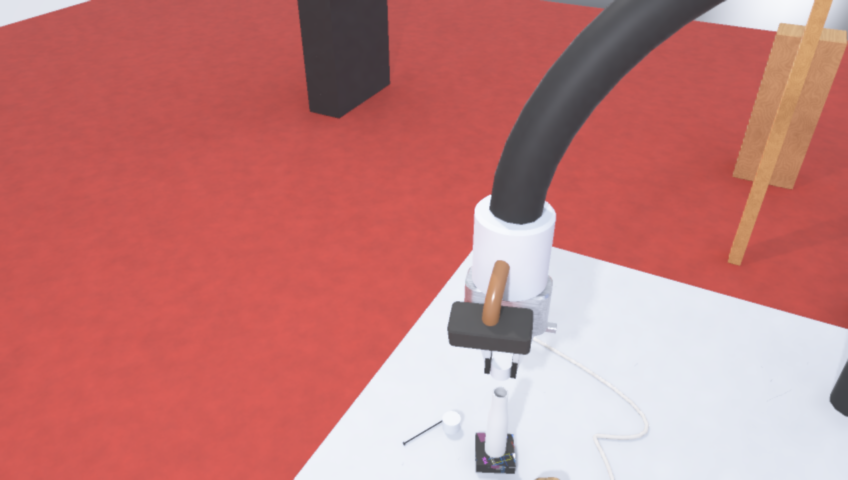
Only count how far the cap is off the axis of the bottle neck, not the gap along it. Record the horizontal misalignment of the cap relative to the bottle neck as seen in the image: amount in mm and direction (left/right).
1.9 mm left

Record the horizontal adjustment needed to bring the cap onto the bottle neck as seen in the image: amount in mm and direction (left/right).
1.9 mm right

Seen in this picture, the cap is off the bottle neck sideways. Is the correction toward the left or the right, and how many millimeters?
Toward the right, 1.9 mm

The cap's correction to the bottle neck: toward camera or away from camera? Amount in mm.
Toward camera, 10.3 mm.
